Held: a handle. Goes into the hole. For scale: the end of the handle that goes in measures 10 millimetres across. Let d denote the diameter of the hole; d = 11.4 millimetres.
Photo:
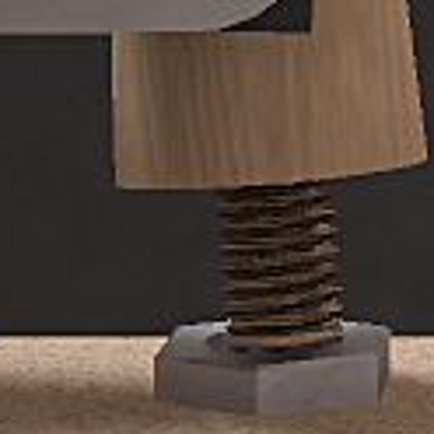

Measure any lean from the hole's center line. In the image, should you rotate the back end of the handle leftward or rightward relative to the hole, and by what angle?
Rightward, 3.5°
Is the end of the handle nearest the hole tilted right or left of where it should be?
right
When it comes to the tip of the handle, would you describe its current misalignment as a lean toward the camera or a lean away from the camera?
Toward
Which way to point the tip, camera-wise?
Away from the camera.
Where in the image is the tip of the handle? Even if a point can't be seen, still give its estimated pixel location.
(285, 337)
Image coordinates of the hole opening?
(273, 339)
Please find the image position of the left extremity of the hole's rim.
(204, 341)
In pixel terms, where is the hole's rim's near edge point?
(274, 354)
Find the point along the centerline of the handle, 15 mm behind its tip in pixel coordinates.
(271, 156)
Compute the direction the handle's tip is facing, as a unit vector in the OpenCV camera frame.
[0.07, 1.00, 0.05]
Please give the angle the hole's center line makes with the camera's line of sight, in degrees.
77.8
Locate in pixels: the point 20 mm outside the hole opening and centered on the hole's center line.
(269, 100)
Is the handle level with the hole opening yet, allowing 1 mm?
Yes
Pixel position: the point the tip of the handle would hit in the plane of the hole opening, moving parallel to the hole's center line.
(286, 344)
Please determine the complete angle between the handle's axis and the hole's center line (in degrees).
5.6
